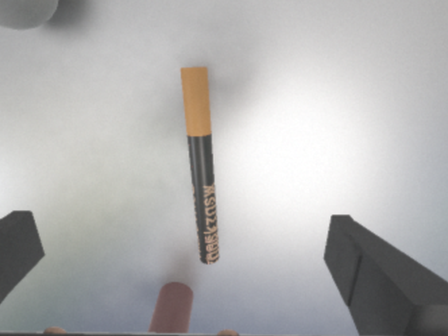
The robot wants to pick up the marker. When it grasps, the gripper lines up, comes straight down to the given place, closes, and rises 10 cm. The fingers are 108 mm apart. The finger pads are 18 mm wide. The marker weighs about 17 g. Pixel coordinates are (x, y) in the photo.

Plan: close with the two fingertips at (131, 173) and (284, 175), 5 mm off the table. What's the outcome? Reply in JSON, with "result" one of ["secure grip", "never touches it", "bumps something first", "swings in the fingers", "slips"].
{"result": "secure grip"}
